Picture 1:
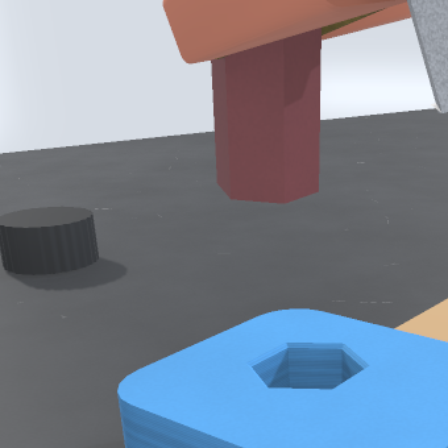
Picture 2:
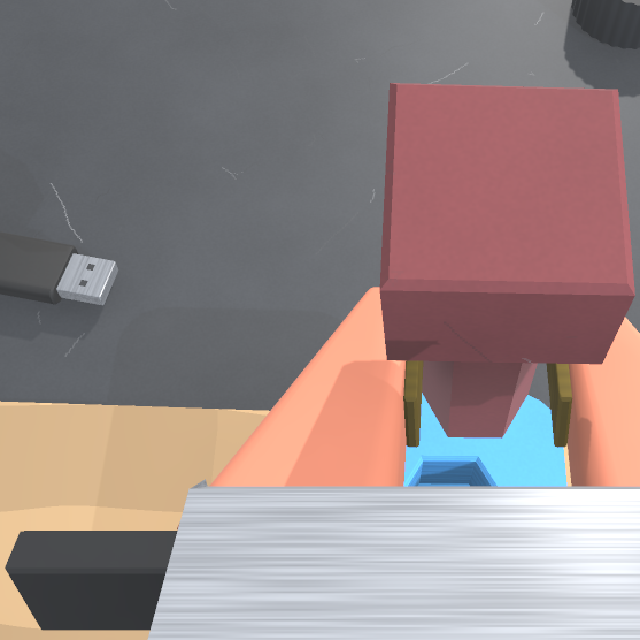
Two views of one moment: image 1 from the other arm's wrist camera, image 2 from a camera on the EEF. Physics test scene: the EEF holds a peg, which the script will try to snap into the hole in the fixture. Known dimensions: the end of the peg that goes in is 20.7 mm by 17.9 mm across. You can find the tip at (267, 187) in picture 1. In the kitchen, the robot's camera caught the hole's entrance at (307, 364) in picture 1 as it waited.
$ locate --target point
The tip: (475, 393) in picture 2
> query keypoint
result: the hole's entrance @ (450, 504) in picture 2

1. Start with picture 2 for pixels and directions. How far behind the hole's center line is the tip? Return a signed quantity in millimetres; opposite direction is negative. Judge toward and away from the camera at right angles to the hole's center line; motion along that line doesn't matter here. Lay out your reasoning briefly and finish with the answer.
Picture 2: tip at (475, 393), hole at (450, 504)
Picture 1: tip at (267, 187), hole at (307, 364)
Let g be the gap along the axis, d the offset away from picture 2's camera, and s the offset to the right in picture 2
s ≈ -0.9 mm
In picture 2 it looks 21.4 mm out along the axis: 0.33 g + 0.94 d + 0.01 s = 21.4
In picture 1 it looks 35.8 mm out along the axis: 0.91 g + 0.34 d + 0.24 s = 35.8
Solving: g = 35.8 mm, d = 10.2 mm
Final answer: +10.2
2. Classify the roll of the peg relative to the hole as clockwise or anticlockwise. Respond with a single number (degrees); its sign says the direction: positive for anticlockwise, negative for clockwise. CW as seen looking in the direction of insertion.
-1
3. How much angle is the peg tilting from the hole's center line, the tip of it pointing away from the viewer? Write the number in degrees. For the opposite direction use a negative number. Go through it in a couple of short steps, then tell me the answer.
If it were straight, the peg would be seen about 26° from end-on
It's seen about 20° from end-on
Its top leans 26 - 20 = 6° toward the viewer, so its tip points away from the viewer
Final answer: +6
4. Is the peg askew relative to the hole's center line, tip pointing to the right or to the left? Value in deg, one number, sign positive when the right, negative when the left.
+2
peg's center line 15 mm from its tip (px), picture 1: (266, 112)
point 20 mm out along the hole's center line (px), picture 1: (304, 273)
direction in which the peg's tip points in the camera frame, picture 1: [-0.07, 0.89, 0.46]
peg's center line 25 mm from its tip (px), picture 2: (482, 343)
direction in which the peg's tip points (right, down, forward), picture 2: [-0.04, 0.42, 0.91]
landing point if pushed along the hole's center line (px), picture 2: (457, 461)
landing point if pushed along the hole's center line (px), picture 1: (276, 350)
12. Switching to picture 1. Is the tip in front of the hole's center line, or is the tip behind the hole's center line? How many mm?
7.9 mm behind
